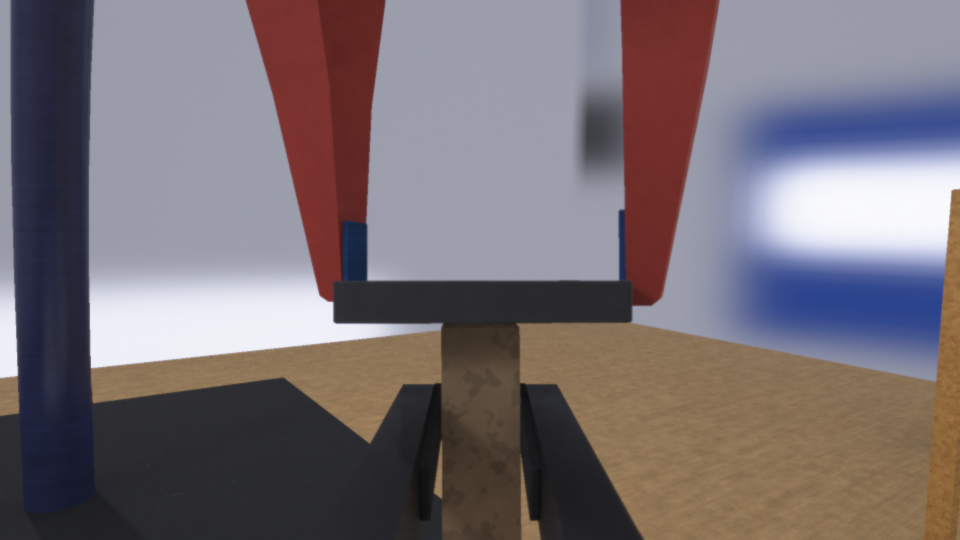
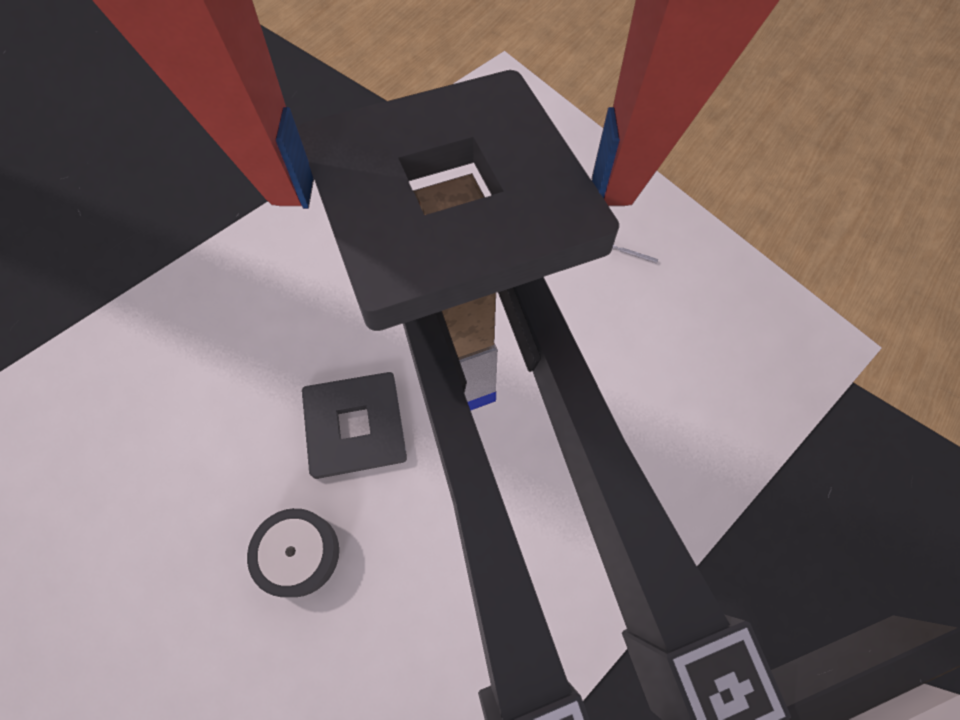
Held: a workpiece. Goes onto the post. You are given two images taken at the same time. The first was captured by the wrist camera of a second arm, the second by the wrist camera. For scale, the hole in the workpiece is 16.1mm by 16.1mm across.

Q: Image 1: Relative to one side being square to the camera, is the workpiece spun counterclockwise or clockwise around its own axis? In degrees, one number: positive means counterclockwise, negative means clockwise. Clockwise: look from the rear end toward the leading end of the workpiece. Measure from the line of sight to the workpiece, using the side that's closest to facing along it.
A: 2
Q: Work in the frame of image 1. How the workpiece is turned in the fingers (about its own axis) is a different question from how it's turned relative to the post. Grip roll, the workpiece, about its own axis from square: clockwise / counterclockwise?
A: Counterclockwise
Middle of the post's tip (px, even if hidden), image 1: (479, 317)
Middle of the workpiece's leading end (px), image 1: (479, 314)
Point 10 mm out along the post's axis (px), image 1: (478, 268)
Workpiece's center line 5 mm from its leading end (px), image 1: (479, 290)
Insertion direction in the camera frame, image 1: [0.01, 1.00, -0.01]
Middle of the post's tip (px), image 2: (451, 201)
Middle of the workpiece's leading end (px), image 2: (451, 199)
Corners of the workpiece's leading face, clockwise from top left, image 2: (304, 151), (514, 94), (616, 253), (369, 335)
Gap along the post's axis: 0.0006 m
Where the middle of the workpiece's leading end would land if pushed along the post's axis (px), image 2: (451, 201)
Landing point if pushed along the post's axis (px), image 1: (479, 317)
